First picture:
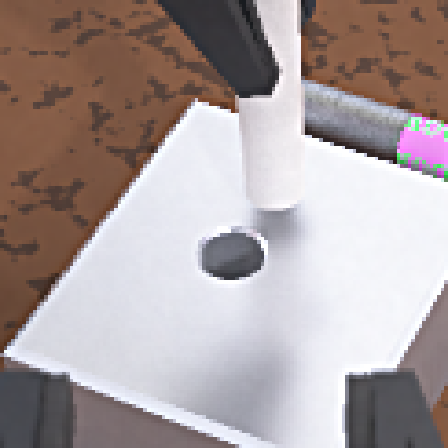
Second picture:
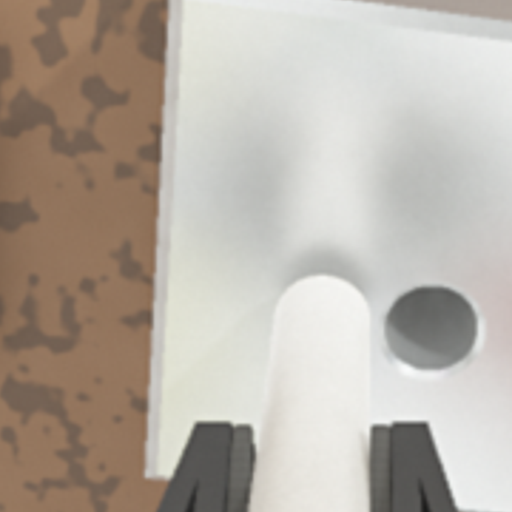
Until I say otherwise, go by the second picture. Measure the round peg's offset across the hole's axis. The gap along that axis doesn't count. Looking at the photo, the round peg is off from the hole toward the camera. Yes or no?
Yes
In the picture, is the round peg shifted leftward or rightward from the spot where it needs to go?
It's shifted leftward.
